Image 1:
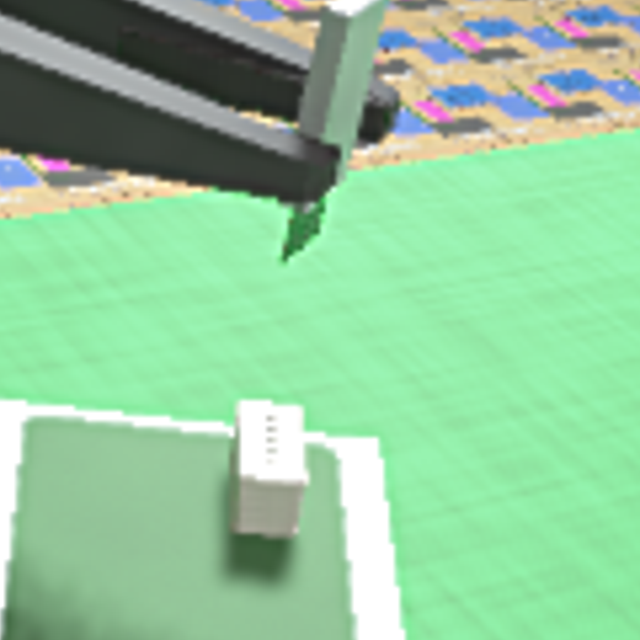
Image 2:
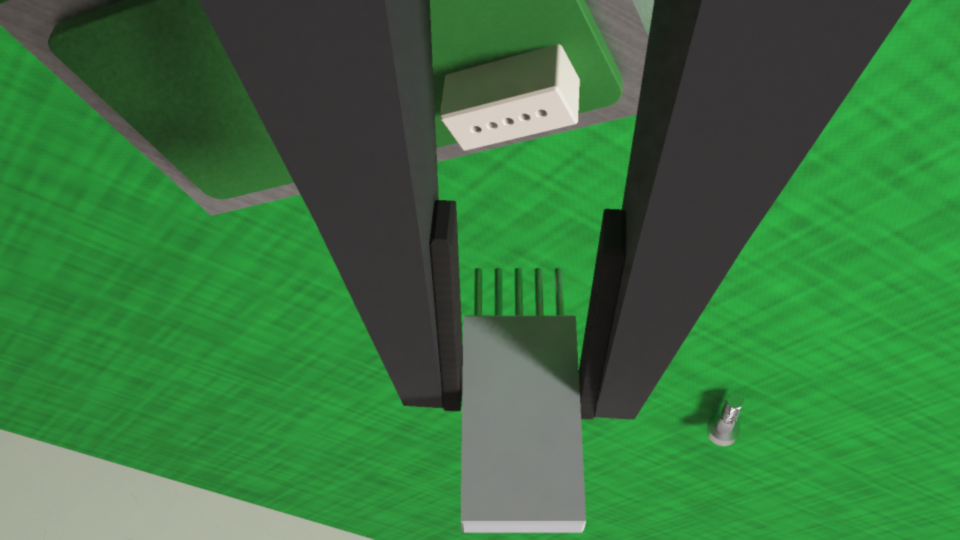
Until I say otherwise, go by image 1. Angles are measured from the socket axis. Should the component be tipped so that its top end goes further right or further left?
left
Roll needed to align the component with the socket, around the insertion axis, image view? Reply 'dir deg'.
ccw 24.8
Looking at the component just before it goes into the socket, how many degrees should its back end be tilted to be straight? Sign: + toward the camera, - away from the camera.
+3.5°
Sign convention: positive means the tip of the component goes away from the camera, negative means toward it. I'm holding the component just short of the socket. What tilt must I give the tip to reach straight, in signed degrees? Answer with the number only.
3.5
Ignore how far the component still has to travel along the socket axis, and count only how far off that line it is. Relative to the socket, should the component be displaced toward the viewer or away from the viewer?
Toward the viewer
